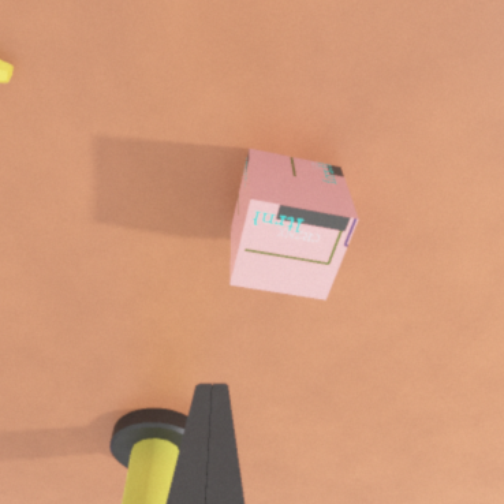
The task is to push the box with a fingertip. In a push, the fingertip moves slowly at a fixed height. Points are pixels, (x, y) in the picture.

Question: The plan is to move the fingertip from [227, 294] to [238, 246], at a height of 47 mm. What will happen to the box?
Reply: It slides, and turns clockwise by about 20° (seen from above).
